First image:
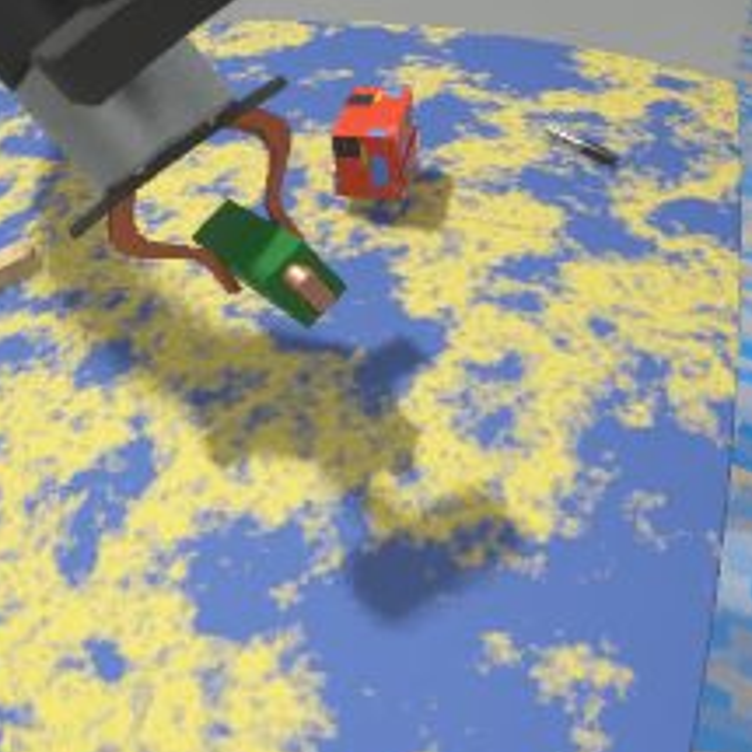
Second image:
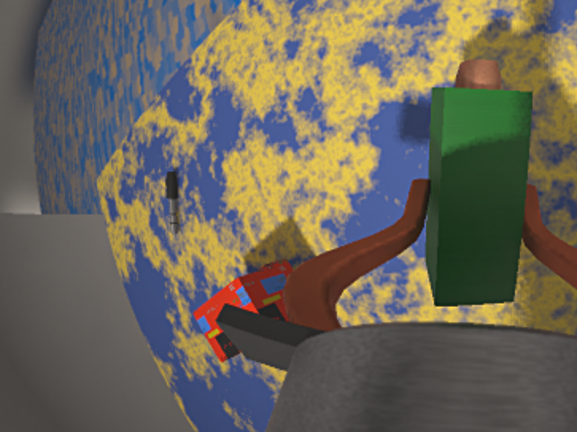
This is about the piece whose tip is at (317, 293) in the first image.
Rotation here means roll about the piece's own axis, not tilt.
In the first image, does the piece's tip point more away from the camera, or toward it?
Toward
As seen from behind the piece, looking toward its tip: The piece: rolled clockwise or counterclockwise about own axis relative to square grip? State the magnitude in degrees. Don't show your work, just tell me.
Clockwise, 12°
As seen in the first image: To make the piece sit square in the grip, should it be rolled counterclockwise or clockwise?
Clockwise
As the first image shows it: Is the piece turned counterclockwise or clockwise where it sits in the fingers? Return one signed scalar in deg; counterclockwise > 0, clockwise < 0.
+12
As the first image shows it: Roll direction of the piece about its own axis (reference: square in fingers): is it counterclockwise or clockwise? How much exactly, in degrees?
Counterclockwise, 12°
